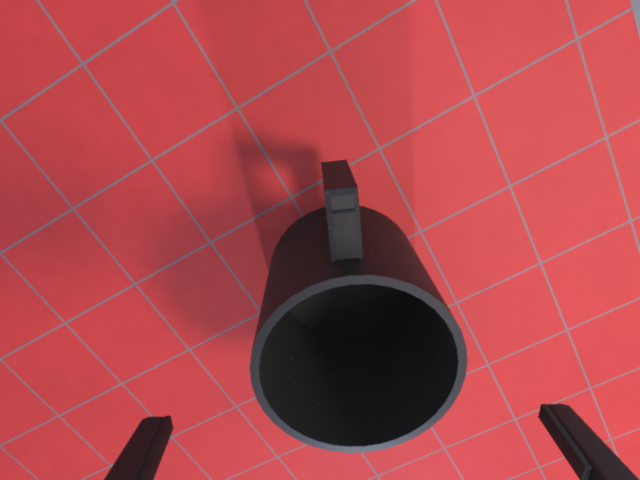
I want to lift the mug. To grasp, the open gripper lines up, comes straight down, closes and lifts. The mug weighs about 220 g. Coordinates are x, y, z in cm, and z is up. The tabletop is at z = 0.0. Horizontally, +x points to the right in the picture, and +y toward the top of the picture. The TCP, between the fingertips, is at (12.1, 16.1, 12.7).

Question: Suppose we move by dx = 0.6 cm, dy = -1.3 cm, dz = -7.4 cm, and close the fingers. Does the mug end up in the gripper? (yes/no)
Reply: yes
